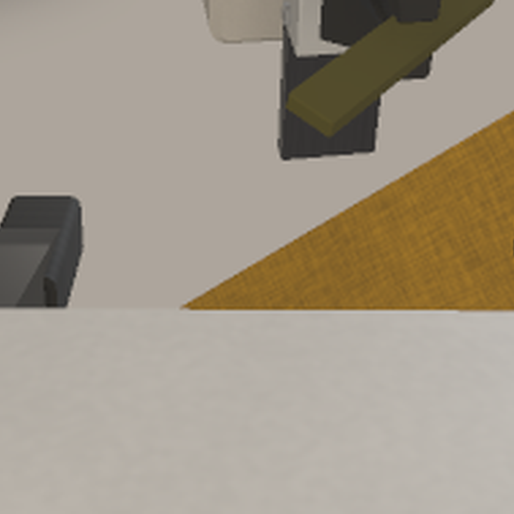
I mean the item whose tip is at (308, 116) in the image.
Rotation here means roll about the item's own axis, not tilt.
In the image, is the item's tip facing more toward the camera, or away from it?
Toward
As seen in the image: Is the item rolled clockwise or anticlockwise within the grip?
Clockwise
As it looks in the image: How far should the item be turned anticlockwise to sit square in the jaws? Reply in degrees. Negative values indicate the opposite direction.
+11
